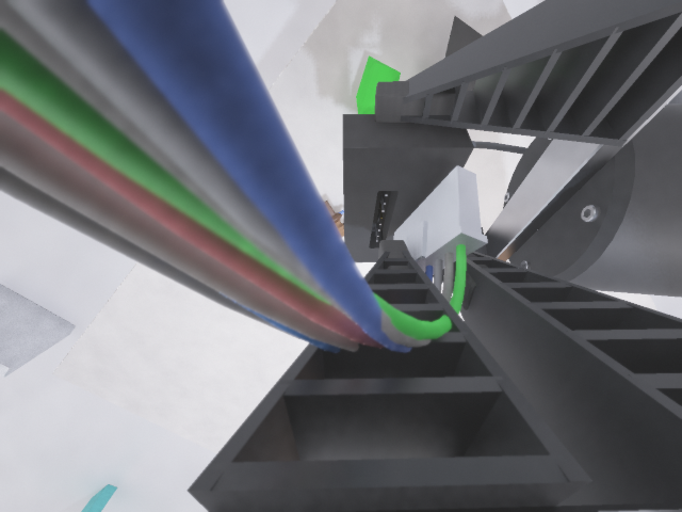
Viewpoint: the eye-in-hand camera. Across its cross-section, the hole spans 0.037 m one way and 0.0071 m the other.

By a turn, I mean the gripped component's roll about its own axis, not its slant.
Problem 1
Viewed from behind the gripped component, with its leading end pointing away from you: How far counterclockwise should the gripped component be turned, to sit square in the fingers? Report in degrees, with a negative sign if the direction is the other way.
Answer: 18
